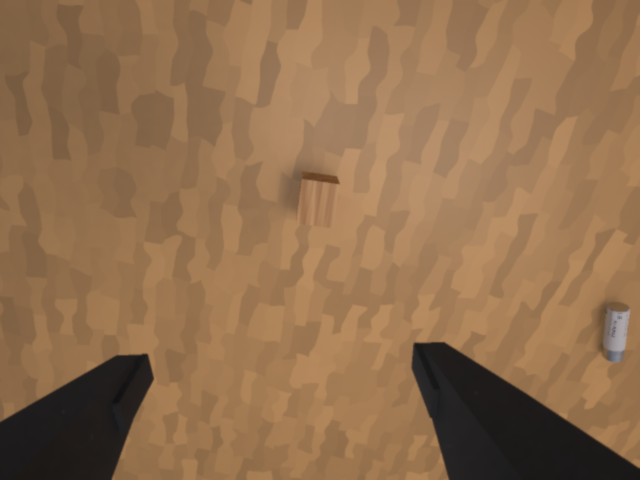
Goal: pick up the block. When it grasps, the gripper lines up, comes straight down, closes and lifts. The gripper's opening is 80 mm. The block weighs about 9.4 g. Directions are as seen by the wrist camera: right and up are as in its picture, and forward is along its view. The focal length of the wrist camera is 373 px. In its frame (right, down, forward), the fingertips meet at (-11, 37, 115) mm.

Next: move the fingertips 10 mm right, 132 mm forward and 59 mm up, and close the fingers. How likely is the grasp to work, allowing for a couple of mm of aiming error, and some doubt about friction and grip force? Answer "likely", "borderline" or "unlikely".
likely

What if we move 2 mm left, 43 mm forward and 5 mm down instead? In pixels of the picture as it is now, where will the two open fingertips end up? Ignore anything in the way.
(192, 343) and (381, 335)

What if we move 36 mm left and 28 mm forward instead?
(90, 341) and (301, 332)
